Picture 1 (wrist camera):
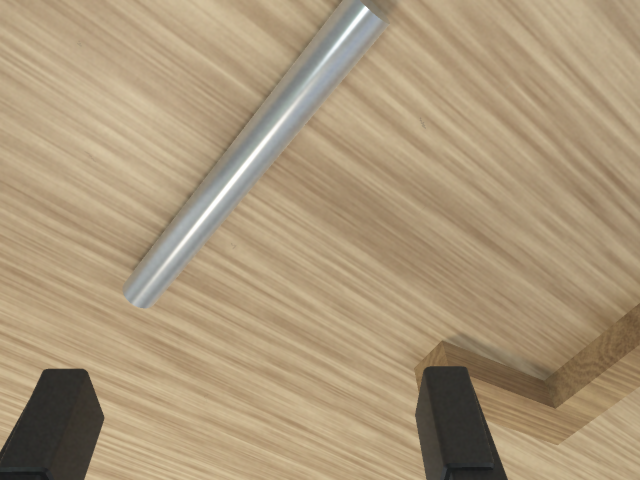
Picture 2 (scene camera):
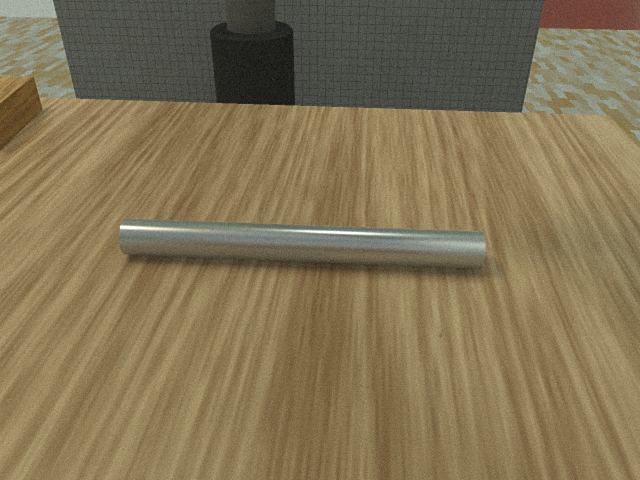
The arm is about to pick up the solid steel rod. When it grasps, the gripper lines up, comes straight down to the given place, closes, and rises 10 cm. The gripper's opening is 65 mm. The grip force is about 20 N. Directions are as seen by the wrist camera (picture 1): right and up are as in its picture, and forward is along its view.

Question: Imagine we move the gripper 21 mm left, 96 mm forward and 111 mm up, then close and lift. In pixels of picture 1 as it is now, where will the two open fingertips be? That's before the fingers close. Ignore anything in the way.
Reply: (142, 26) and (317, 27)

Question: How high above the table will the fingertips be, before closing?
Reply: 3 mm

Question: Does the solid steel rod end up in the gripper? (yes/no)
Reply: no
